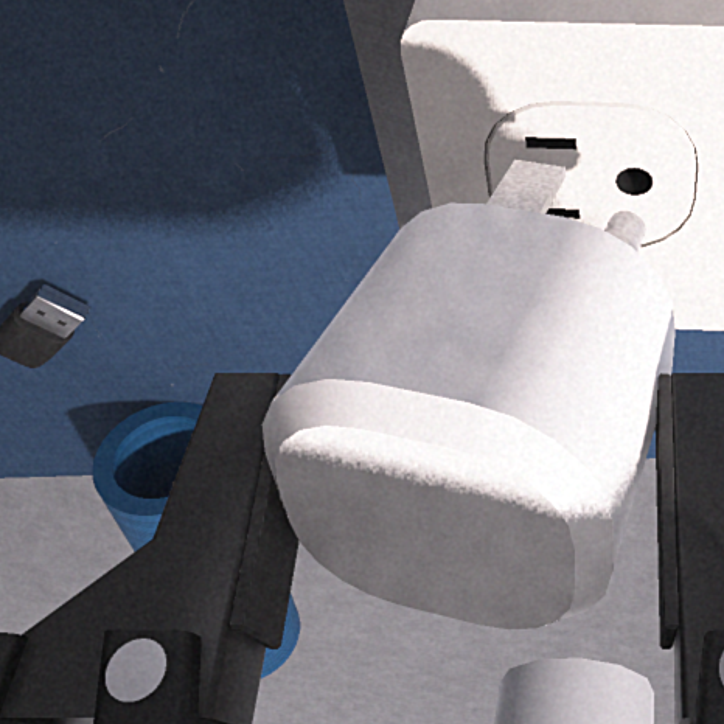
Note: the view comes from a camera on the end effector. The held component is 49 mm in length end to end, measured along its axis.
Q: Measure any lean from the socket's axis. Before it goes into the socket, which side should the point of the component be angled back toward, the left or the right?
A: It should be angled back toward the left.
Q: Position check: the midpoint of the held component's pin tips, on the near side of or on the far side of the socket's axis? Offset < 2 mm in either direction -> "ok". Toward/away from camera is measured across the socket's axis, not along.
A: Near side
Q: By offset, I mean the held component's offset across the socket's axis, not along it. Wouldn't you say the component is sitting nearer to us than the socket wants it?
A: Yes
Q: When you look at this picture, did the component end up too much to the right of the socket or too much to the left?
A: left
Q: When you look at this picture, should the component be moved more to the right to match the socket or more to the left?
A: right
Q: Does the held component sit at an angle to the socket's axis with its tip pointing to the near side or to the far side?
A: Far side
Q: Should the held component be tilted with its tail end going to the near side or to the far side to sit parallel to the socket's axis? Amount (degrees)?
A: Far side, 7.9°
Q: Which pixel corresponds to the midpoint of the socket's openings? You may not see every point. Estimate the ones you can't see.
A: (591, 180)
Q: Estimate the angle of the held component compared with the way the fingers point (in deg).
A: 25.0°
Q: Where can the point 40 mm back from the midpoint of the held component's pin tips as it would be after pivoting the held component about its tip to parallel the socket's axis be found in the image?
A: (552, 508)
